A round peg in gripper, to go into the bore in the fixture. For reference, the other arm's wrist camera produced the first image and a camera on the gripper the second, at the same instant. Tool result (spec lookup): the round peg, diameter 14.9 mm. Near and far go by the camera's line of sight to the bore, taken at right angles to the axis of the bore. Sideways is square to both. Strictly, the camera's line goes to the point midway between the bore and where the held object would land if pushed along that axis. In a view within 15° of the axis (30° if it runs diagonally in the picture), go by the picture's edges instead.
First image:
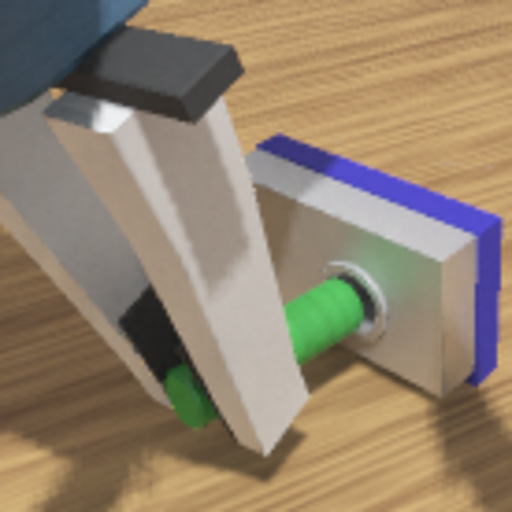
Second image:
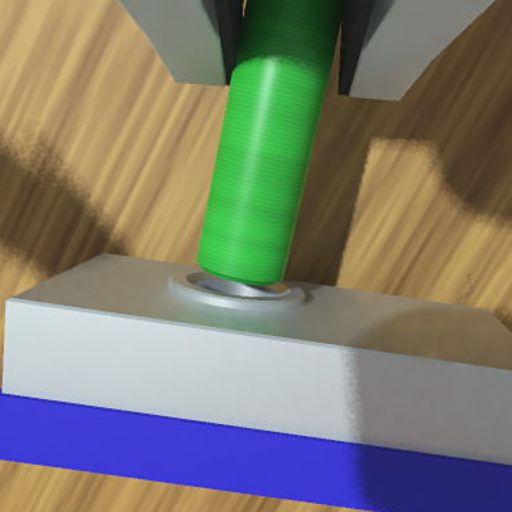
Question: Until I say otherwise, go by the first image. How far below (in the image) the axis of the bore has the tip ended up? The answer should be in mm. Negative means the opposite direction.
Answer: -0.7
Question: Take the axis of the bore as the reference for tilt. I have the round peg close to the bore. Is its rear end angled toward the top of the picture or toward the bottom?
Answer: Top
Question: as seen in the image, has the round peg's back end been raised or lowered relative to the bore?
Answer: it's been raised.
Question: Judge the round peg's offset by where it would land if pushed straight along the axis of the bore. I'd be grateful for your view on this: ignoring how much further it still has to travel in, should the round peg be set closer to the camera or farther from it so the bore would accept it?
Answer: farther
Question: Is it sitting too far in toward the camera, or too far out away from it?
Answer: Too far in toward the camera
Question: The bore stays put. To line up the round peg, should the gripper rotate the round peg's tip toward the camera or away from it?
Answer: Rotate the tip 3° away from the camera.
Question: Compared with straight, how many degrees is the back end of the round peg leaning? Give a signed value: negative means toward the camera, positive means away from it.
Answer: +3°
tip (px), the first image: [345, 303]
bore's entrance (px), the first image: [350, 302]
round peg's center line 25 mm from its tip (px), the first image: [271, 347]
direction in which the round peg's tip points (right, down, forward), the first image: [0.71, -0.32, 0.63]
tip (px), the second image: [239, 274]
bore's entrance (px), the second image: [238, 283]
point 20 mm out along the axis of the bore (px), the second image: [253, 164]
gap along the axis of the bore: 1.8 mm
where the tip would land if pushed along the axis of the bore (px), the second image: [237, 284]
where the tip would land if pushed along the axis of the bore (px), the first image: [350, 299]
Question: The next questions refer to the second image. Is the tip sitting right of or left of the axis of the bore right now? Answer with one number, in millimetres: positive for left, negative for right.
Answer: 0.1
